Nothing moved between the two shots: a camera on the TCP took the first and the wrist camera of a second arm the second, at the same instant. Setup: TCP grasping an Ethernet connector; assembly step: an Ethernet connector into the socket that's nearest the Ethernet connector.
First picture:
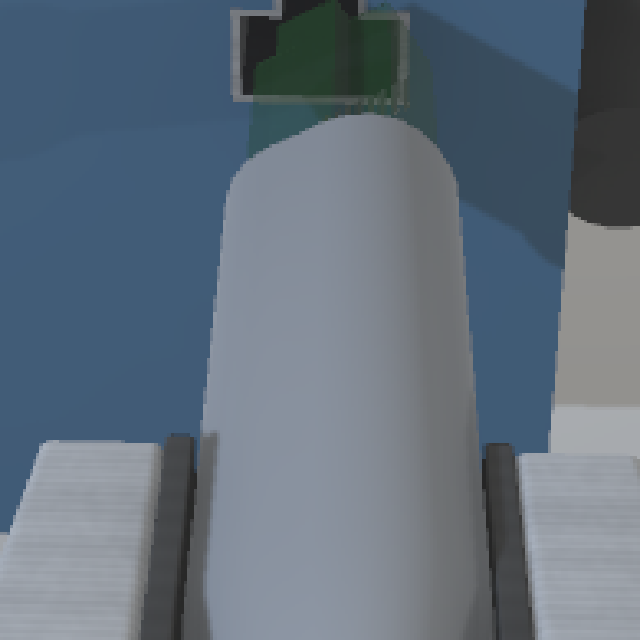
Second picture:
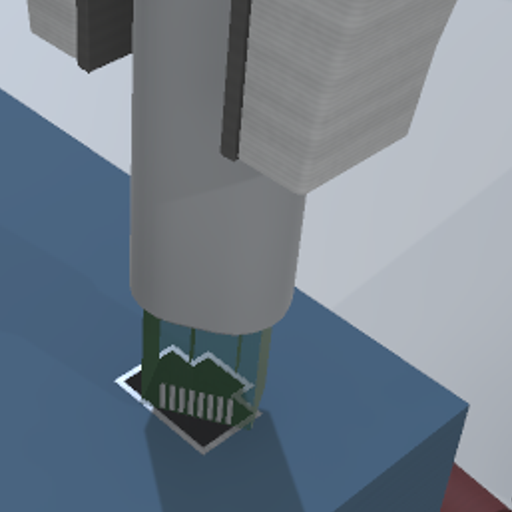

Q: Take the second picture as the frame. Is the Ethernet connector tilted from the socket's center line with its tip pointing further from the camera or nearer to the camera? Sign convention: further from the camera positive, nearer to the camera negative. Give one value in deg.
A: 0
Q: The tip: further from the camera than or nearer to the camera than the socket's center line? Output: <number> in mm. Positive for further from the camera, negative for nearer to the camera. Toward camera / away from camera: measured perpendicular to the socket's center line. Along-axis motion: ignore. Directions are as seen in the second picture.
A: -0.9
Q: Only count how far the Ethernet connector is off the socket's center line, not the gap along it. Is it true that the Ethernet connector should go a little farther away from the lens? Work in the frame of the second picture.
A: Yes
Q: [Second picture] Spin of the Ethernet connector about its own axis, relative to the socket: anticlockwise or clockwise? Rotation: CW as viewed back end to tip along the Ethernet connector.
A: Anticlockwise
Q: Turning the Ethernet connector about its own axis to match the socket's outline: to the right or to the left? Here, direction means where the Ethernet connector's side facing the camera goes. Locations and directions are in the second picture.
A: Left
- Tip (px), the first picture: [343, 62]
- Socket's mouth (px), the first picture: [319, 57]
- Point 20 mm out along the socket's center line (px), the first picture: [313, 238]
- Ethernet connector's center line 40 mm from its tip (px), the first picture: [338, 507]
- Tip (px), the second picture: [203, 396]
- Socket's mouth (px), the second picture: [187, 397]
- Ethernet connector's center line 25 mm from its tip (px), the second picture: [217, 206]
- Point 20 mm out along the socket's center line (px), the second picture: [196, 252]
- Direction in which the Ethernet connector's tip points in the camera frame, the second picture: [0.02, 0.77, 0.64]
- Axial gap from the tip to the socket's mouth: 1.3 mm
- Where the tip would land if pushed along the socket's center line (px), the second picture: [202, 404]
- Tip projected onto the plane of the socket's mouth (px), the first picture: [343, 52]
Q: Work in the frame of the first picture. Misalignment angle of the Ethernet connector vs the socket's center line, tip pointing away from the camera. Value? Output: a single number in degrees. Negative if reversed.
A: 0
